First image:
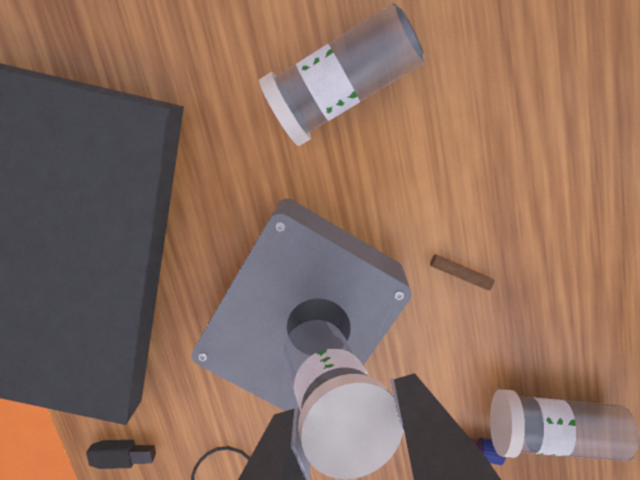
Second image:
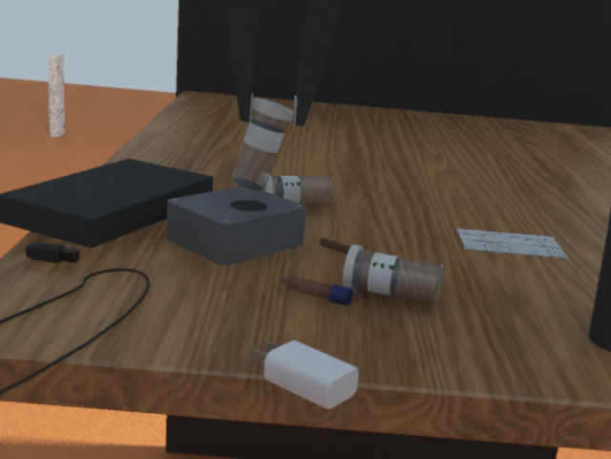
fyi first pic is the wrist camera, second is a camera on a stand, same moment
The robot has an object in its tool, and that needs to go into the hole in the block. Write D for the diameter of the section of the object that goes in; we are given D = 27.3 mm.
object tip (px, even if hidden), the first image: (314, 349)
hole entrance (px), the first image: (318, 328)
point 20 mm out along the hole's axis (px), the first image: (316, 349)
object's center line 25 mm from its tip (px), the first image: (326, 375)
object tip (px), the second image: (248, 184)
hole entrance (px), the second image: (248, 205)
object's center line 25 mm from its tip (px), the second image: (258, 153)
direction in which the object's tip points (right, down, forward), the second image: [-0.33, 0.90, 0.27]
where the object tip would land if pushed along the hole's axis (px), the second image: (246, 205)
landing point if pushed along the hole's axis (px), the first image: (316, 330)

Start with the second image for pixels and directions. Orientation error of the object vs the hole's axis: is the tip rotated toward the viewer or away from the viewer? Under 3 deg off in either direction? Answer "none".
none

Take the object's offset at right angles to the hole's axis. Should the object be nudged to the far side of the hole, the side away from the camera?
Yes
